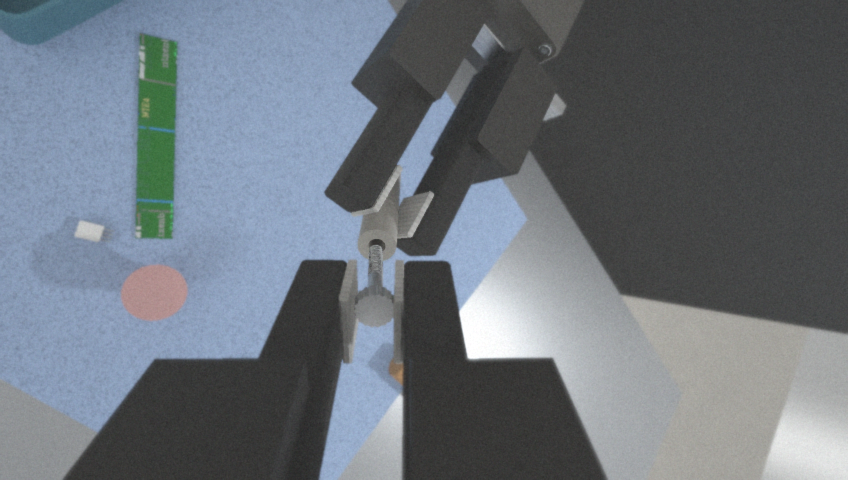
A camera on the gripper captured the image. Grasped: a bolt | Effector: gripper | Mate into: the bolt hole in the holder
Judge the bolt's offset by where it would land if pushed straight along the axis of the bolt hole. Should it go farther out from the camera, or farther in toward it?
Farther out from the camera, 1.9 mm.
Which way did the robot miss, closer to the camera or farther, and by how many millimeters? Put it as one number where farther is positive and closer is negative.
-1.9 mm
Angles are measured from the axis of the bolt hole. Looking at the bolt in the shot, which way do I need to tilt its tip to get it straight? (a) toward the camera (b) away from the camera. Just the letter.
a
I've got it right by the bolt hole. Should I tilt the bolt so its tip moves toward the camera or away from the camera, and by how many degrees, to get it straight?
Tip toward the camera, 6°
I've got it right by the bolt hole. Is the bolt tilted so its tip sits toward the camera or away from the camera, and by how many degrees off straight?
Tip away from the camera, 6°
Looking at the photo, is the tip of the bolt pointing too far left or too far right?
It's pointing too far left.
